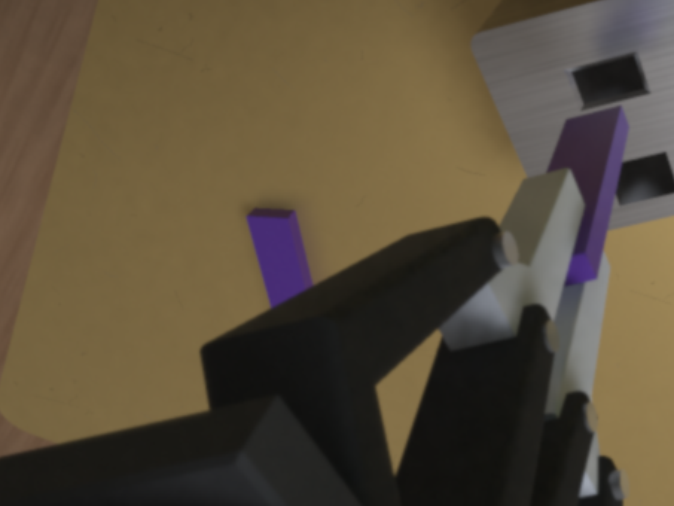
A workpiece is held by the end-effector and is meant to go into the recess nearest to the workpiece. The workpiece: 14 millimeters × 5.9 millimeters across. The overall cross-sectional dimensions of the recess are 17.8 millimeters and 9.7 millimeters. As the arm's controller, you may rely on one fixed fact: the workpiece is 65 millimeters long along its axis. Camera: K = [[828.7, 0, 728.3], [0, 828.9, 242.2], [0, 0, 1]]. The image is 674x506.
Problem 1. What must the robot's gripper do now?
It's lined up and straight, so slide it straight in.

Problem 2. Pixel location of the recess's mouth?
[608, 81]

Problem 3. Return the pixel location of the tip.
[597, 122]

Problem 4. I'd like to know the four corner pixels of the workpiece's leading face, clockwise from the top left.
[566, 118], [621, 104], [629, 126], [574, 140]

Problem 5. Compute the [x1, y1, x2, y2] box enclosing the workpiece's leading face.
[566, 104, 629, 140]

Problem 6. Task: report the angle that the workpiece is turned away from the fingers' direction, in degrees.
0.0

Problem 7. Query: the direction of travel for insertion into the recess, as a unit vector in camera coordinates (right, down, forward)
[-0.01, -0.54, 0.84]

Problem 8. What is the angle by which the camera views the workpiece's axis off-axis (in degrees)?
25.4

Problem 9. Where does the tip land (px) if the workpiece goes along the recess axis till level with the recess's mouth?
[610, 80]
